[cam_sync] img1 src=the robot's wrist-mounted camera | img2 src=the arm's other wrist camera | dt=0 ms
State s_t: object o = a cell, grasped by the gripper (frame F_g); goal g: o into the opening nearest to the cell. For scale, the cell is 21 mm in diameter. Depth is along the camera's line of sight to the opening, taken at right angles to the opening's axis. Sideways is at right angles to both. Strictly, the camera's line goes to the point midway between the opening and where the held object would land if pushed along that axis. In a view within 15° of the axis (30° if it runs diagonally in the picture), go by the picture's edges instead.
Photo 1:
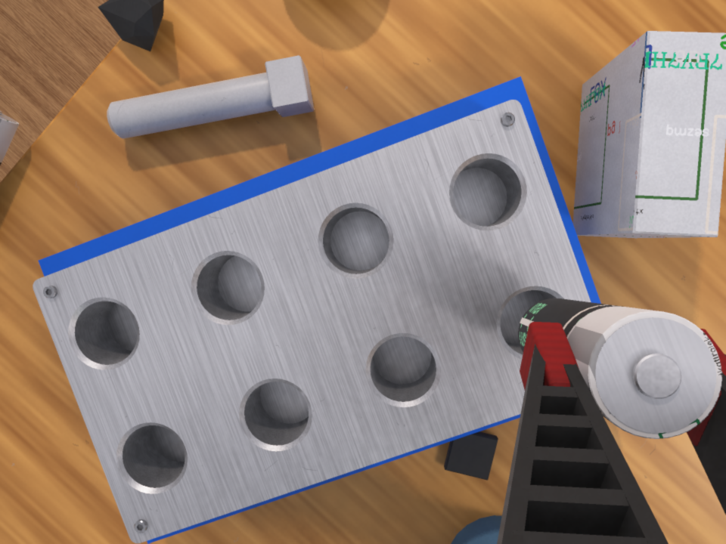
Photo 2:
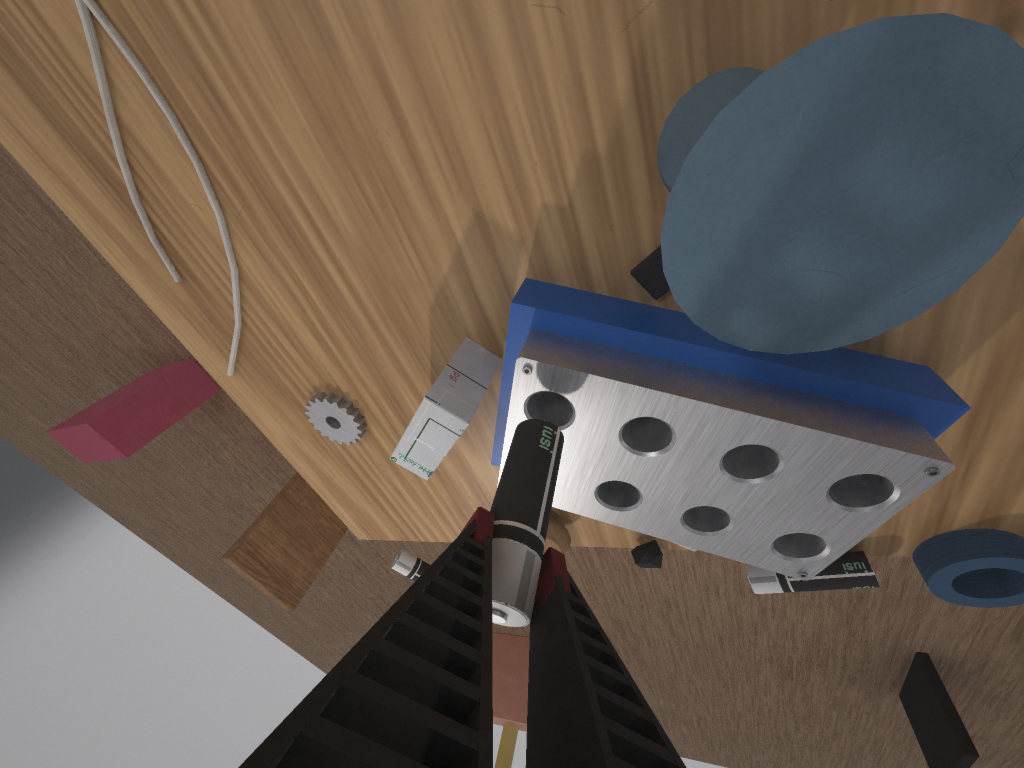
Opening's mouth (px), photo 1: (535, 324)
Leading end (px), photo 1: (555, 334)
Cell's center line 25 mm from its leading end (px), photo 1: (579, 344)
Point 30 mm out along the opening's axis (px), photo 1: (563, 340)
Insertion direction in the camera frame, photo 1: [0.05, -0.05, 1.00]
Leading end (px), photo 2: (539, 435)
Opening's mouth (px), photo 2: (549, 411)
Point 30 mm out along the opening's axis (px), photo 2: (535, 460)
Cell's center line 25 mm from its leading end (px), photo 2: (527, 485)
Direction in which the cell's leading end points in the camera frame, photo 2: [0.23, -0.66, 0.71]
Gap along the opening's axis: 17 mm
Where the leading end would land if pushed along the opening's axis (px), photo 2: (547, 409)
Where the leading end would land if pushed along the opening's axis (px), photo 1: (539, 325)
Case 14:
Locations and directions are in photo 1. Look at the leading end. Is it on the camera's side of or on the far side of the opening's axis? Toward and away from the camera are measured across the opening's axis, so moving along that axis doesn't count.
Far side
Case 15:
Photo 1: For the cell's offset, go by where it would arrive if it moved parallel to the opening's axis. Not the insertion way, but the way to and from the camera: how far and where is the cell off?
1 mm too far from the camera
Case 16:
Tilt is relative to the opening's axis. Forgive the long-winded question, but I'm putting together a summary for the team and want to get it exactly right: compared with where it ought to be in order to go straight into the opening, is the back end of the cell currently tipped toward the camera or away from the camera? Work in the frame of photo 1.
Toward
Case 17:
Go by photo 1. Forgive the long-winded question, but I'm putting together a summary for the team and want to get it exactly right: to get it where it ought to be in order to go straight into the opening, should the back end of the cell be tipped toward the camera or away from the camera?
Away
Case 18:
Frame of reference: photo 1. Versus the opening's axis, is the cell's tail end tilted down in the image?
No
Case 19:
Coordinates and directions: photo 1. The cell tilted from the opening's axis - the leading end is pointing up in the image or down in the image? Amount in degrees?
2 deg down
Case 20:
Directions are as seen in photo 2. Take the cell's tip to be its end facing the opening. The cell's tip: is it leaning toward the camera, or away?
toward
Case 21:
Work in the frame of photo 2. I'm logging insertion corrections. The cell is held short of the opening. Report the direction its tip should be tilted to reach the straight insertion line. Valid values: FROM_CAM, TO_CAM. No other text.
FROM_CAM
